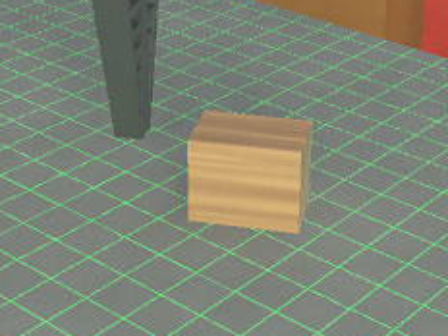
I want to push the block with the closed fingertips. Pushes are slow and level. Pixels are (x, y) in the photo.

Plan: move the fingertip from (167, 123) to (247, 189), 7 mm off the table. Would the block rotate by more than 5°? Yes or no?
Yes
